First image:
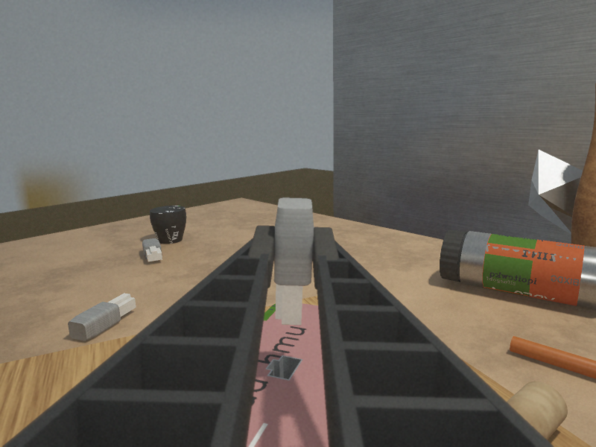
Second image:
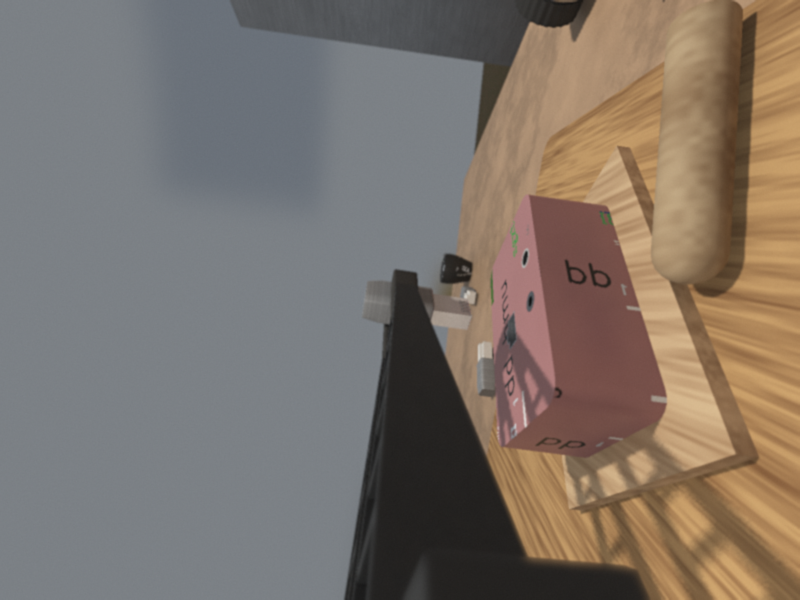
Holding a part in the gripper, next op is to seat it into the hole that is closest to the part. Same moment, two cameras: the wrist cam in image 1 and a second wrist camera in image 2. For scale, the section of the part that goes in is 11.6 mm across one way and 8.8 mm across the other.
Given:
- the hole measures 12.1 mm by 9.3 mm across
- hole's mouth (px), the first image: (285, 367)
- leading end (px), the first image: (291, 316)
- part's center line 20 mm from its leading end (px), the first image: (293, 262)
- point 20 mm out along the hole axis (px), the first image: (283, 314)
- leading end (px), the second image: (467, 314)
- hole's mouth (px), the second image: (512, 330)
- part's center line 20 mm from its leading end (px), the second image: (417, 306)
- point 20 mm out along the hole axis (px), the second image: (461, 323)
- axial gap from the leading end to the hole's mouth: 17.6 mm
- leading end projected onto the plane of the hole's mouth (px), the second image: (512, 320)
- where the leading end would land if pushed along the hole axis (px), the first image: (292, 361)
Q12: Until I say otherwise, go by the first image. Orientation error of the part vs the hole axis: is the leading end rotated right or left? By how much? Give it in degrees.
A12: 3 degrees left
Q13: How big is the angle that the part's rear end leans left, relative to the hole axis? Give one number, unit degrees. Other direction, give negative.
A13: -3
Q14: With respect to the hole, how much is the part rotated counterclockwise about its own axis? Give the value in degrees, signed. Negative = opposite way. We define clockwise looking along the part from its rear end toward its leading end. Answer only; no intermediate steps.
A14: +21
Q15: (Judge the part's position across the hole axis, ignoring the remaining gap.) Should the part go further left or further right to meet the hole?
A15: left
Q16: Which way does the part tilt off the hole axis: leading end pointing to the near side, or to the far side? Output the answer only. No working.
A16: far side
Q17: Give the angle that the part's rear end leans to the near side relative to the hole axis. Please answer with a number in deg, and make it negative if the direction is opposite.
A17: +4
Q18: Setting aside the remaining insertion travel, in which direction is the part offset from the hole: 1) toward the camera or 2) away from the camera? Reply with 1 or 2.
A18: 2
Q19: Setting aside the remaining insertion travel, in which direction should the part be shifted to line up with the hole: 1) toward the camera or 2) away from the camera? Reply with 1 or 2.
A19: 1
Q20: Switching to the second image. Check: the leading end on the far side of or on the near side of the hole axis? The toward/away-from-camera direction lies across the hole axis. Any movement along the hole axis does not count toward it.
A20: far side
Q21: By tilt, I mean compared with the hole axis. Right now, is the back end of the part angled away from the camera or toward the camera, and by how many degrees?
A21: Toward the camera, 5 degrees
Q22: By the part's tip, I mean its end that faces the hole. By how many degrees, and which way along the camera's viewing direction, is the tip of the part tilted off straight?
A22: 5° away from the camera
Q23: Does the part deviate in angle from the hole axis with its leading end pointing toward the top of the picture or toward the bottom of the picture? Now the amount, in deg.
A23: 1 degree down
